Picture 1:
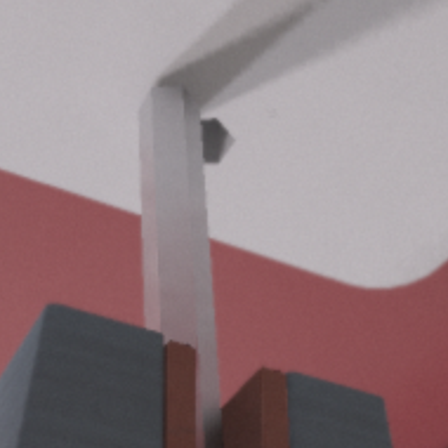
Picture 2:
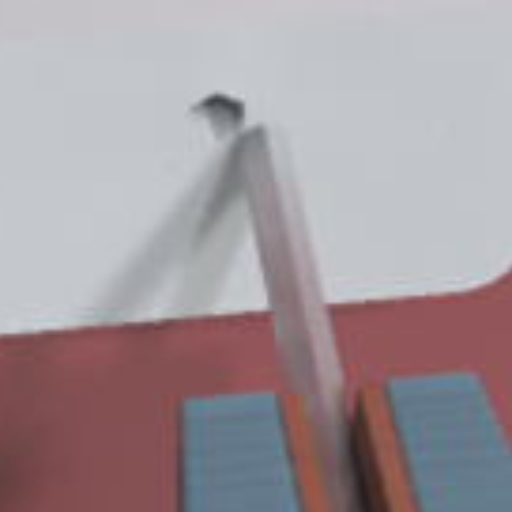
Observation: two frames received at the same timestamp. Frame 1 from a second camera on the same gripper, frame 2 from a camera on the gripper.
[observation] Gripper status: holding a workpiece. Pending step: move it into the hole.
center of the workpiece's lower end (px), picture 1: [168, 106]
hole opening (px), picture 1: [200, 142]
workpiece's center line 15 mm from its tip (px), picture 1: [176, 262]
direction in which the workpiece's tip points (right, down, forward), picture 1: [-0.04, -0.85, 0.52]
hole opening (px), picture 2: [215, 118]
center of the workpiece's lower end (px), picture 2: [261, 139]
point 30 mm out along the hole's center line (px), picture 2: [281, 426]
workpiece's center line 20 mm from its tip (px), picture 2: [306, 348]
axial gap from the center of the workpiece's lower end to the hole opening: 0.3 mm
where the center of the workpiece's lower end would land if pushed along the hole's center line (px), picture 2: [260, 136]
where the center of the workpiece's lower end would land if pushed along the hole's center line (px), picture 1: [168, 103]
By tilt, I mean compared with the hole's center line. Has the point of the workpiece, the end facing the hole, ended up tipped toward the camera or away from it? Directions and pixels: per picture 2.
Toward the camera
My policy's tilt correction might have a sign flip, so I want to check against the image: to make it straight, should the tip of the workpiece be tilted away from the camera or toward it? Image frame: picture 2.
The tip should be tilted away from the camera.
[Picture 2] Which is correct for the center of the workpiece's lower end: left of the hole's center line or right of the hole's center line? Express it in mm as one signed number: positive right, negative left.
3.1
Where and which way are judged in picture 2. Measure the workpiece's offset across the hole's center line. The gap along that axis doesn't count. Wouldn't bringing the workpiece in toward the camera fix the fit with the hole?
Yes
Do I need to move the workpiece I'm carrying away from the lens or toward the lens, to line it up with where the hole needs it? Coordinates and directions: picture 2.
I need to move it toward the lens.
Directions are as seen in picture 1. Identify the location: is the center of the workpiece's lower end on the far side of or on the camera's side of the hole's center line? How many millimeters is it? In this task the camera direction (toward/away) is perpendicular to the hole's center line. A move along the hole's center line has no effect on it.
3.7 mm to the camera's side
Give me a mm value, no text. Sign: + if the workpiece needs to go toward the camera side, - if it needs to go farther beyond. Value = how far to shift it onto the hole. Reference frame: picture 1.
-3.7
